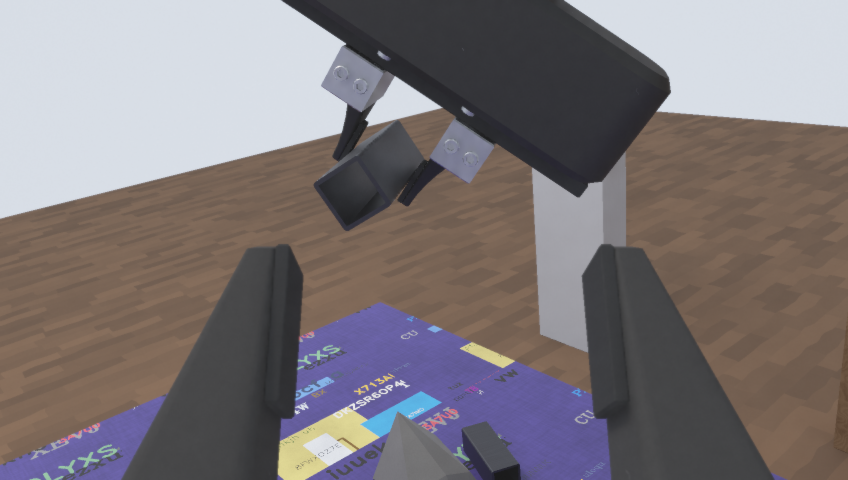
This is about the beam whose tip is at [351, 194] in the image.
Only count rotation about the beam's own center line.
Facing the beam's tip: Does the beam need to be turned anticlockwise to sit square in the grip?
yes
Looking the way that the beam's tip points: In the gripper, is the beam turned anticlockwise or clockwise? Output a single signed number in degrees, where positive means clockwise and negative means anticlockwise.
-24
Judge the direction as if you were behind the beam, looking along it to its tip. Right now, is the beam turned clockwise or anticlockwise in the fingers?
anticlockwise
